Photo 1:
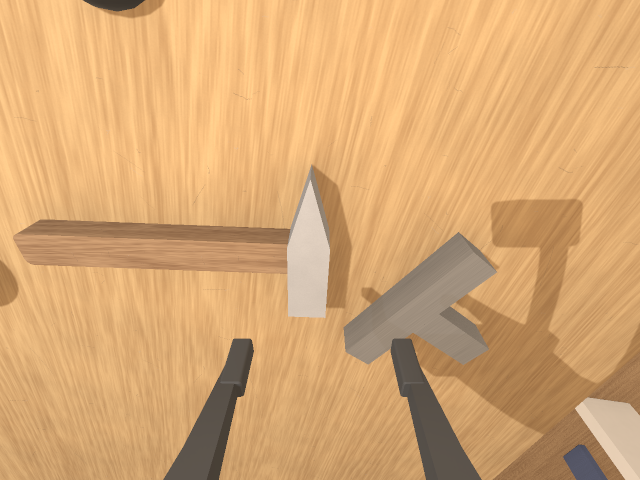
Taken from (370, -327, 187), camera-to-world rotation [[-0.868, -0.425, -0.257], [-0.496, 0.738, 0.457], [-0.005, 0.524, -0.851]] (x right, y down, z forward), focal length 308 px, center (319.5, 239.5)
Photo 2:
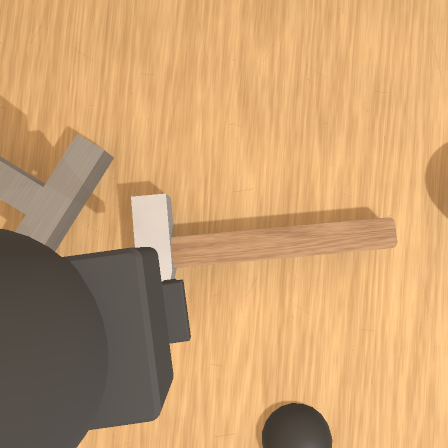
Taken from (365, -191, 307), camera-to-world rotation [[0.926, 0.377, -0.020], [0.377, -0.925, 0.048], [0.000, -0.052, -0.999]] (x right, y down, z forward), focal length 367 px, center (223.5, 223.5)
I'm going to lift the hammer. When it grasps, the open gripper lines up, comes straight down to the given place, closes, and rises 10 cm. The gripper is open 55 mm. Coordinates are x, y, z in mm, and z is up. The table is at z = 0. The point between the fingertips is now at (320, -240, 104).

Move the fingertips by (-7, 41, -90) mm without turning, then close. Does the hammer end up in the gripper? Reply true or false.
true
